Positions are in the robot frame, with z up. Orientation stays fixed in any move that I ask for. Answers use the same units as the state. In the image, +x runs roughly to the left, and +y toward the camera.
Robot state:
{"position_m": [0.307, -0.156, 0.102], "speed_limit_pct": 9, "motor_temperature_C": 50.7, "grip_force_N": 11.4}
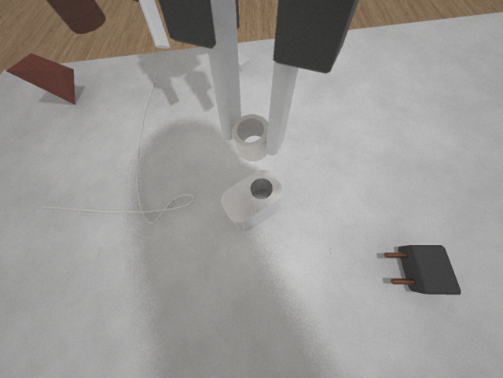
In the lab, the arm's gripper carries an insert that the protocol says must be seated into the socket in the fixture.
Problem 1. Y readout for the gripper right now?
-0.156
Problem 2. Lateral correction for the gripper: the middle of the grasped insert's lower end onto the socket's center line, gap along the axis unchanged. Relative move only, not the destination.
[-0.001, 0.001, 0.000]
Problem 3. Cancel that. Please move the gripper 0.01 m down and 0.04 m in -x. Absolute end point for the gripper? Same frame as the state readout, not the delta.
[0.267, -0.156, 0.092]
